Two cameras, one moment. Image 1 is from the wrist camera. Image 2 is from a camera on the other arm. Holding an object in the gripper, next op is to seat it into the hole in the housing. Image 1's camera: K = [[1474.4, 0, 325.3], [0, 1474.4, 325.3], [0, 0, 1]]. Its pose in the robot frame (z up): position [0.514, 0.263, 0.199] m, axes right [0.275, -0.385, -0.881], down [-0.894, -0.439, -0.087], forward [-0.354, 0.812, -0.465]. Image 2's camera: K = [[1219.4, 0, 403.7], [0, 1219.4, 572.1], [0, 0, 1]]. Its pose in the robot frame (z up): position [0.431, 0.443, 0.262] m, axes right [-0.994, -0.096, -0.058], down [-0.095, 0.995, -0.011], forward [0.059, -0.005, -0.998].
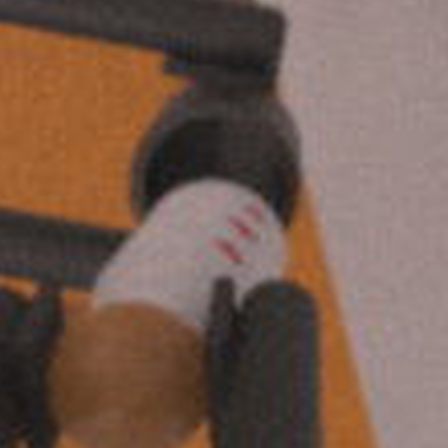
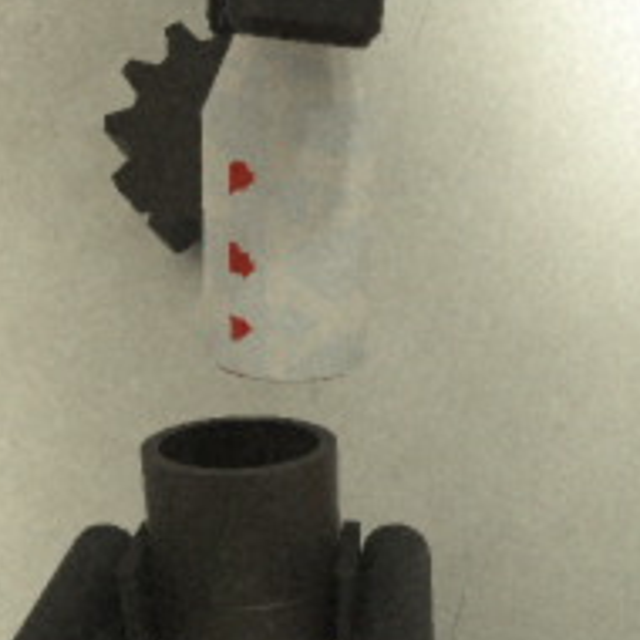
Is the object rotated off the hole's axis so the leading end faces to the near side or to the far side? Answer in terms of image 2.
Far side

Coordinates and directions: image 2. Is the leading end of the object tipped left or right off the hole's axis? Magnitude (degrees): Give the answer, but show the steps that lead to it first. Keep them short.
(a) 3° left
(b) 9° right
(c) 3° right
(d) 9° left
Leading end at (285, 354)
30 mm back along its center line: (290, 66)
If it were straight, that would be at (272, 62)
The difference has a component of 16.4 px right
At about 10.01 px/mm, that's 16.4 / 10.01 = 1.6 mm
Its tail end leans asin(1.6 / 30) = 3° that way, so its leading end points left
=> a

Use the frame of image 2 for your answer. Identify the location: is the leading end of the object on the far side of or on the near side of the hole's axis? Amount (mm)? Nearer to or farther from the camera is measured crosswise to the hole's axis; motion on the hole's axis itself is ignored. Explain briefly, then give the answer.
Image 2: leading end at (285, 354), hole at (239, 443)
Image 1: leading end at (215, 250), hole at (214, 187)
Let g be the gap along the axis, d the offset away from image 2's camera, and s the offset to the right in image 2
s ≈ 5.7 mm
In image 2 it looks 9.5 mm out along the axis: 0.95 g + 0.3 d - 0.01 s = 9.5
In image 1 it looks 2.4 mm across the axis (right is positive): 0.97 d + 0.24 s = 2.4
Solving: g = 9.7 mm, d = 1.1 mm
=> 1.1 mm to the far side

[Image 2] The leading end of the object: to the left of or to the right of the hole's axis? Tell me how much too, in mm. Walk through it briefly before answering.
Leading end at (285, 354), hole at (239, 443)
Gap along the axis ≈ 9.7 mm
Pushed straight in, it lands at (289, 438)
Its miss has a component of 50.0 px right
Scale that way ≈ 8.83 px/mm
Offset = 50.0 / 8.83 = 5.7 mm
=> 5.7 mm right

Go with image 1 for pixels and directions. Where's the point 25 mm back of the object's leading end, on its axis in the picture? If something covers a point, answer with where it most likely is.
(171, 320)

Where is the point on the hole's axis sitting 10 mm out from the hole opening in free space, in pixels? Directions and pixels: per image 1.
(208, 205)

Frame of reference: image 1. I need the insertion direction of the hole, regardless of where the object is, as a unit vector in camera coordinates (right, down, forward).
[-0.01, -0.30, 0.95]

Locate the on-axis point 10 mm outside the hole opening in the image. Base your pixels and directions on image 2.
(234, 356)

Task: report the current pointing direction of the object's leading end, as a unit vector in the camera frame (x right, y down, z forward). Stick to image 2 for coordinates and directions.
[-0.06, 0.86, 0.50]

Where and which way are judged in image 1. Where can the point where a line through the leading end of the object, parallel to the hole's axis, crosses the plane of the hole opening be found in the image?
(220, 231)
